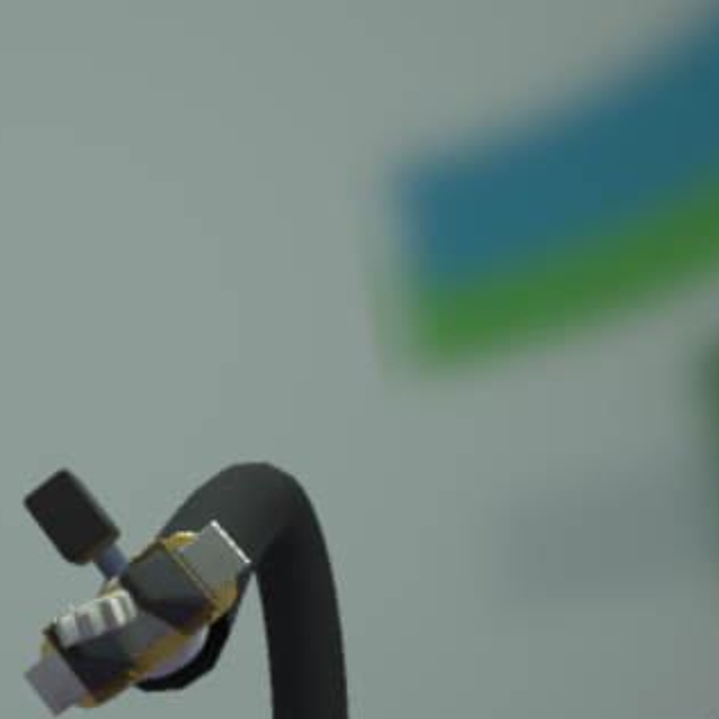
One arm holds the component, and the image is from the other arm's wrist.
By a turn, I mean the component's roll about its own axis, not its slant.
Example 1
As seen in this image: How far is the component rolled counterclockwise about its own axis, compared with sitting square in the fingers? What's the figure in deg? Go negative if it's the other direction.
-17

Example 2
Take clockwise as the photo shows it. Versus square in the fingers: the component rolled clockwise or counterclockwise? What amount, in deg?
17° clockwise

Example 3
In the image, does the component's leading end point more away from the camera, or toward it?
toward
